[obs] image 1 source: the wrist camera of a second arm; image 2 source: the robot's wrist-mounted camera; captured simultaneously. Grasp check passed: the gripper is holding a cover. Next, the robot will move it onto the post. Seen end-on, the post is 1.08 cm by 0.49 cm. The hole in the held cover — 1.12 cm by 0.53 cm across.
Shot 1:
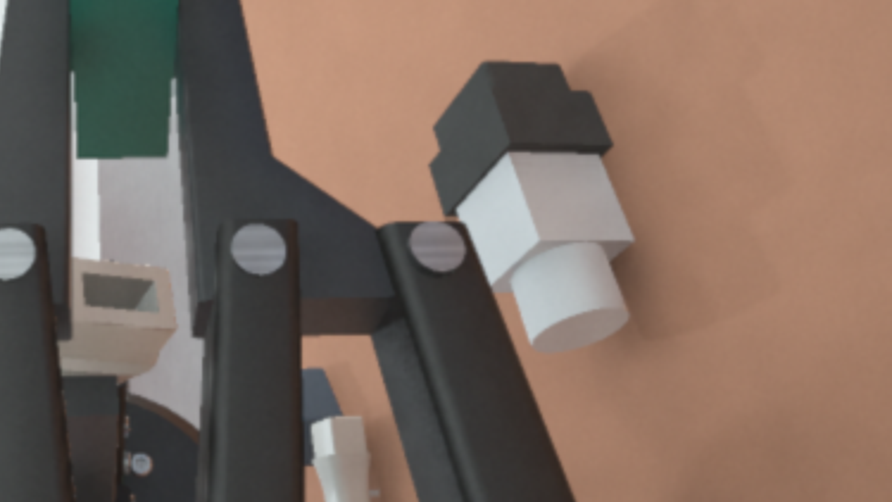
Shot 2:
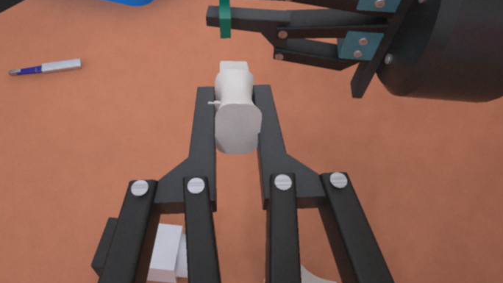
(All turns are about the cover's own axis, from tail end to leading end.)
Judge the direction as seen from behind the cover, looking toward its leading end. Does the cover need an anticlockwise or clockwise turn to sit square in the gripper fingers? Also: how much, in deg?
4 degrees anticlockwise
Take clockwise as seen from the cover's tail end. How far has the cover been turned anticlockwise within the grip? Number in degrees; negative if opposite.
-4
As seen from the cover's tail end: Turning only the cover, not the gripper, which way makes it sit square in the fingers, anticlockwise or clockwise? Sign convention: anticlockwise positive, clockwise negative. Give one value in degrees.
4
